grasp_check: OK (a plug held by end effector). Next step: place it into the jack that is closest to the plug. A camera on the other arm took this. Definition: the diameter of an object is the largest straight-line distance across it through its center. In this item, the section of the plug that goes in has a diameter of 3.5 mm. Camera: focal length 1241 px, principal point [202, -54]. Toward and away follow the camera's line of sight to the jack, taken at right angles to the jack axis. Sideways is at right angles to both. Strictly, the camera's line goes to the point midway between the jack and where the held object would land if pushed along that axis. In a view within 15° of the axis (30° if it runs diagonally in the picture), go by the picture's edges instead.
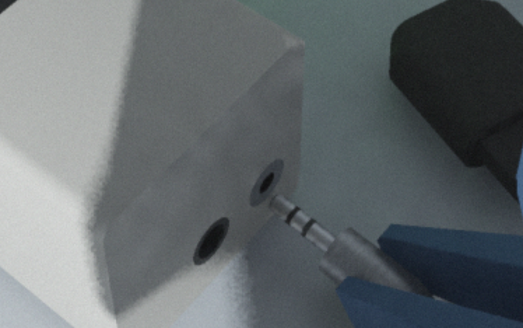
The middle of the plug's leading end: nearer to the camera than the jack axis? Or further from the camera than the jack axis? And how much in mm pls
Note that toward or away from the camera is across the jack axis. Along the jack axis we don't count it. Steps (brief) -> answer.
Tip at [273, 200], jack at [266, 182]
Gap along the axis ≈ 1.5 mm
Pushed straight in, it lands at [266, 195]
Its miss has a component of 7.3 px further from the camera
Scale that way ≈ 1.97 px/mm
Offset = 7.3 / 1.97 = 3.7 mm
Final answer: further, 3.7 mm
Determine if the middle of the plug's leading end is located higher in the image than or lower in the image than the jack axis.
lower
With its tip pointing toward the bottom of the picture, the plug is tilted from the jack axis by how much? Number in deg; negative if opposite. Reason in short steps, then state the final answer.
Tip at [273, 200]
20 mm back along its center line: [363, 271]
If it were straight, that would be at [367, 264]
The difference has a component of 7.5 px toward the bottom of the picture
At about 6.02 px/mm, that's 7.5 / 6.02 = 1.2 mm
Its back end leans asin(1.2 / 20) = 3° that way, so its tip points toward the top of the picture
Final answer: -3
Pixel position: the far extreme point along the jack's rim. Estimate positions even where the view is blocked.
[270, 185]
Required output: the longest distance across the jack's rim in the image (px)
24 px
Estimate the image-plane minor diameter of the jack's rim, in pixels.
8 px
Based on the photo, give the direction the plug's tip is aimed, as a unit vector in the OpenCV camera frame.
[-0.73, -0.50, 0.46]
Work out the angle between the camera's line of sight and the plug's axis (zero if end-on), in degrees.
72°
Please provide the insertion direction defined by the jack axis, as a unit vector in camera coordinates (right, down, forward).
[-0.76, -0.44, 0.47]
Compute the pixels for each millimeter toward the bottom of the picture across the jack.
5.8
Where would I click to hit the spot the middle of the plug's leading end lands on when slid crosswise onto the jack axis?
[273, 187]
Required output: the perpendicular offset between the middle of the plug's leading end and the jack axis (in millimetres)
4.1 mm
